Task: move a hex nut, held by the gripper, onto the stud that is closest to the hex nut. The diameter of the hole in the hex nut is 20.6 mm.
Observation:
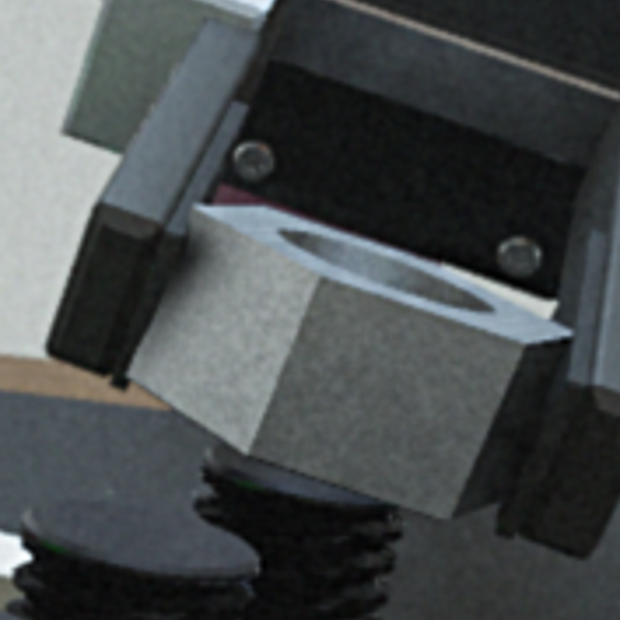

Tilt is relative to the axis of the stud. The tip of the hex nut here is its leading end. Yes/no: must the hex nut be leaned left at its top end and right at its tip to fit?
yes
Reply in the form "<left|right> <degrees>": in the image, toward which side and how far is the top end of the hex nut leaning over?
right 10
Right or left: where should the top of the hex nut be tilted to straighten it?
left
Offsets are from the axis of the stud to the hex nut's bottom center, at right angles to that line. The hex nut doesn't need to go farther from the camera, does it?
Yes, it does.
